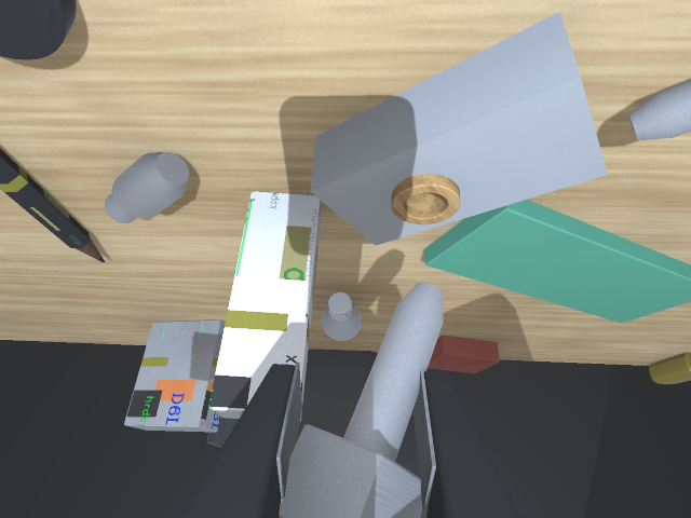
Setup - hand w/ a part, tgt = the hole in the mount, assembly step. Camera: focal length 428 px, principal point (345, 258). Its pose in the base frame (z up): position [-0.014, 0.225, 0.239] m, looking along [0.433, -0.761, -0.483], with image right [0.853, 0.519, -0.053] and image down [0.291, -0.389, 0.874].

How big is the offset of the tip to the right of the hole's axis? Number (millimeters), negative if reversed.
-0.2

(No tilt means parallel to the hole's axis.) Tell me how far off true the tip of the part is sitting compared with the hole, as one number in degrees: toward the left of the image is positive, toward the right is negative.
-20.4°

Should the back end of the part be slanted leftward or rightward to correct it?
It should be slanted rightward.

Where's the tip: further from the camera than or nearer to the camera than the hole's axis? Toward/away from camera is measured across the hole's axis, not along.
further

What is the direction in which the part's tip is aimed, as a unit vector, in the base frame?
[0.29, 0.20, -0.94]

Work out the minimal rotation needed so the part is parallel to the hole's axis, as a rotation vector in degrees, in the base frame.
[-11, 17, 0]

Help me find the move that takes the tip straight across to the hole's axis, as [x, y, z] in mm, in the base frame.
[-0.4, 0.7, 0.0]

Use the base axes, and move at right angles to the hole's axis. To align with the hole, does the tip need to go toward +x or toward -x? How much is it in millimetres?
-x, 0.4 mm
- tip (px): (428, 290)
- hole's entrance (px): (425, 206)
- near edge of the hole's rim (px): (425, 193)
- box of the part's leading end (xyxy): [415, 282, 442, 297]
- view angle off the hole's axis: 54.2°
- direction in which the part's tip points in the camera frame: [0.40, -0.81, 0.43]
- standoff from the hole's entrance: 24.6 mm
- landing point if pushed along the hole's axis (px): (425, 208)
